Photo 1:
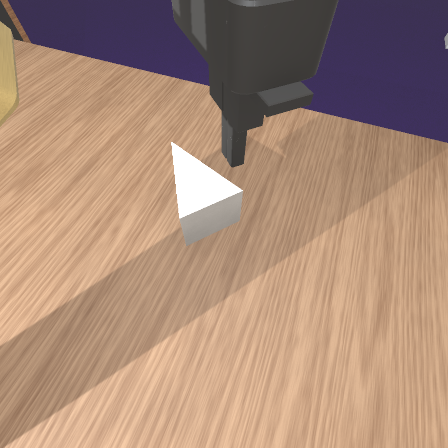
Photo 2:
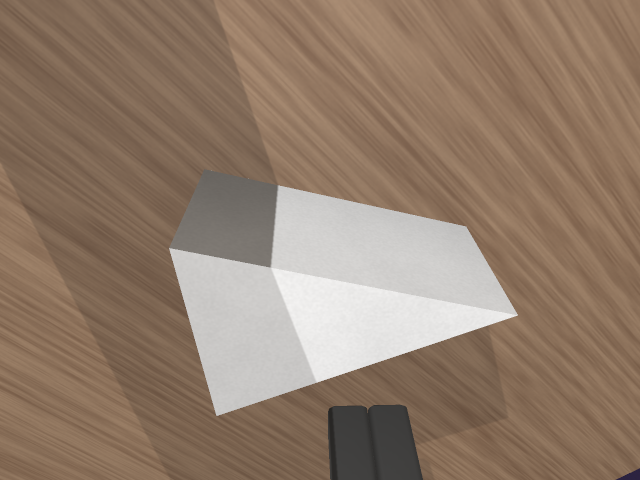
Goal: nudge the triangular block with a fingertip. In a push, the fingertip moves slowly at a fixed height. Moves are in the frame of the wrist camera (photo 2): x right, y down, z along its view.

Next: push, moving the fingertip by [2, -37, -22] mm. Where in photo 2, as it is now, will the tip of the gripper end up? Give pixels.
[383, 277]

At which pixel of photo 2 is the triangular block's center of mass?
[302, 280]

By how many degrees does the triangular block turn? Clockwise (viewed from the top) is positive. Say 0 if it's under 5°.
-39
